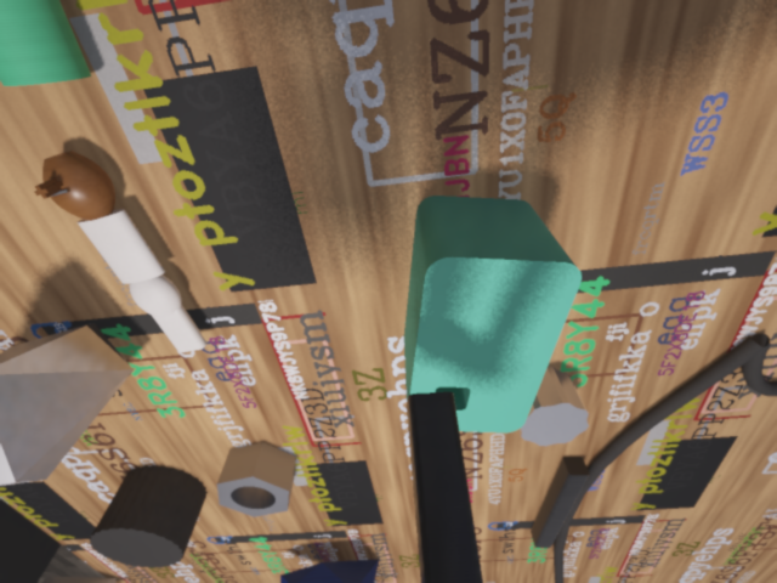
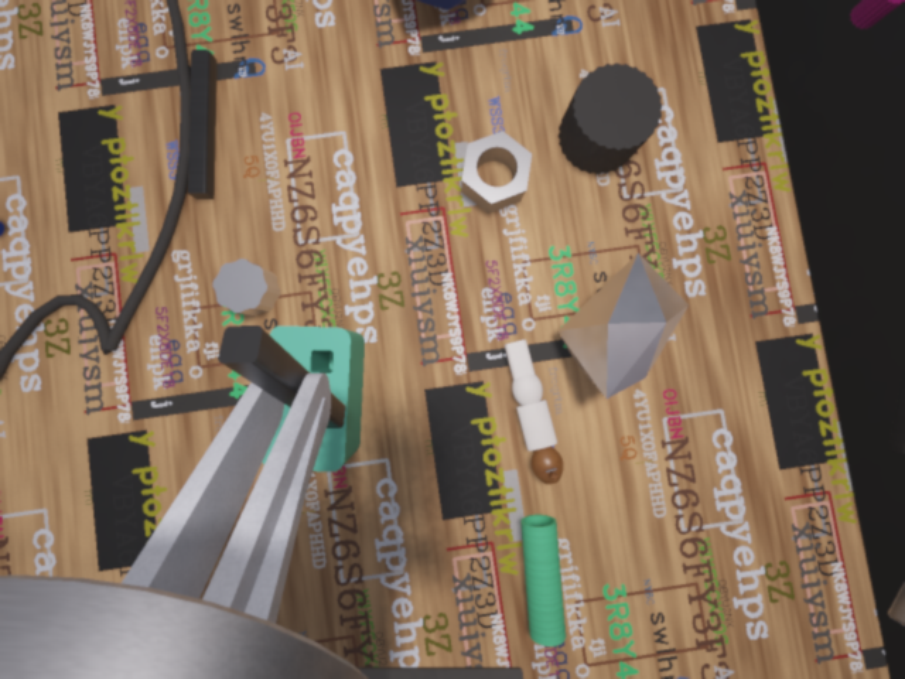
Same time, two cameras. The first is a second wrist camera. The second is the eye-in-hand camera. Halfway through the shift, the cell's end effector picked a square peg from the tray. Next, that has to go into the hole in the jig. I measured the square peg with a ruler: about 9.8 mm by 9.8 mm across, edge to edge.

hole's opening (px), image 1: (451, 398)
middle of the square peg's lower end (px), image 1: (429, 400)
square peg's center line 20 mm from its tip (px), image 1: (441, 504)
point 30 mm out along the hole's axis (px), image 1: (468, 508)
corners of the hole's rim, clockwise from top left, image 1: (435, 386), (471, 387), (465, 410), (431, 409)
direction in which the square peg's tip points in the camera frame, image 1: [-0.05, -0.81, 0.58]
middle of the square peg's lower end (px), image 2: (332, 415)
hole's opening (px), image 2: (322, 361)
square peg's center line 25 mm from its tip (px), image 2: (311, 399)
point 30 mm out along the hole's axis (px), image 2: (299, 362)
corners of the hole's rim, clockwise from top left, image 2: (311, 349), (334, 350), (332, 373), (309, 372)
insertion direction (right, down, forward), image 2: [0.00, 0.07, 1.00]
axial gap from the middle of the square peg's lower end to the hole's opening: 18 mm
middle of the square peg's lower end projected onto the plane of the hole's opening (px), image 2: (342, 410)
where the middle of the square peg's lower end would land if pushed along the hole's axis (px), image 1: (423, 344)
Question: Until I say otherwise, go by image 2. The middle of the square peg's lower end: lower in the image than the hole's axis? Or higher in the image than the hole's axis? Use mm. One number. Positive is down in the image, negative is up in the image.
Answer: 21
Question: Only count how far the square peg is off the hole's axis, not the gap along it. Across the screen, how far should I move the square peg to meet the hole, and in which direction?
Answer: 9 mm to the left
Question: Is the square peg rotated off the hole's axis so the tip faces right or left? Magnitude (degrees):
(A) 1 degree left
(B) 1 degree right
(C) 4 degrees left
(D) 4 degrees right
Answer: D
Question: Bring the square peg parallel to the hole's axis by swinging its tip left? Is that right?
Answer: yes
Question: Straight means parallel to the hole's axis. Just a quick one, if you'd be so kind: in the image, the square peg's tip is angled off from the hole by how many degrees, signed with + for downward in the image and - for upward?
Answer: +21°
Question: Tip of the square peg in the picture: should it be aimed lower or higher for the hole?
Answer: higher
